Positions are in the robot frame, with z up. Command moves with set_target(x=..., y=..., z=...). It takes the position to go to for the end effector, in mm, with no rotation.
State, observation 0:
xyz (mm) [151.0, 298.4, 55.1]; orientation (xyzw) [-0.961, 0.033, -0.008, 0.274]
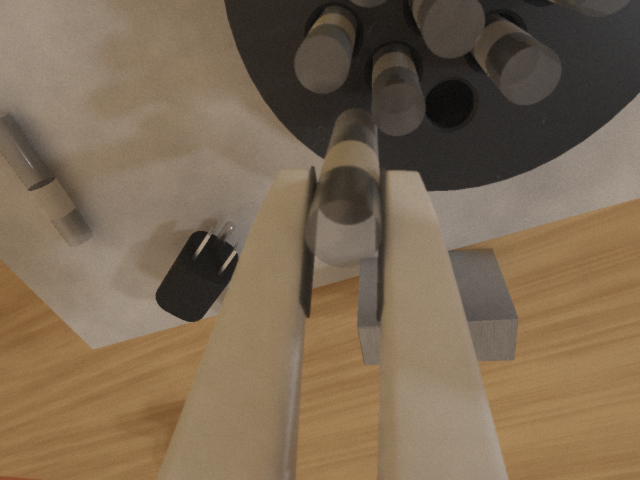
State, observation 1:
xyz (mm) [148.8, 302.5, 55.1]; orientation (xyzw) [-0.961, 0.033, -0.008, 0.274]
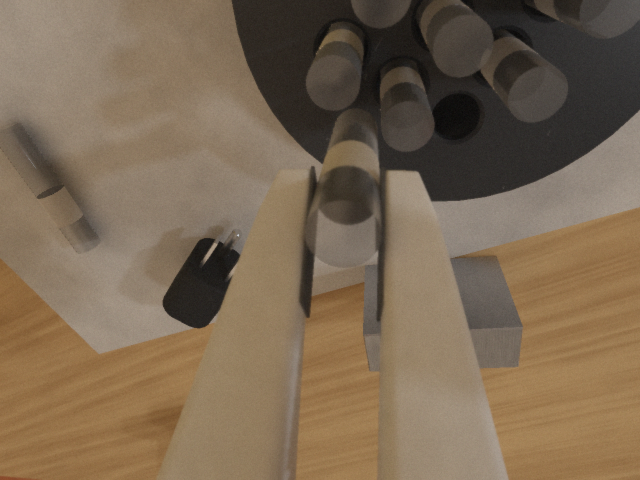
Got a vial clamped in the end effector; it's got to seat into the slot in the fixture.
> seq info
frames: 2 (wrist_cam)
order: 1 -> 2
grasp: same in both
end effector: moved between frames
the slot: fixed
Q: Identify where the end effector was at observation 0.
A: [151.0, 298.4, 55.1]
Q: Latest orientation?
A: [-0.961, 0.033, -0.008, 0.274]
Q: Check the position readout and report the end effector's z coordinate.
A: 55.1
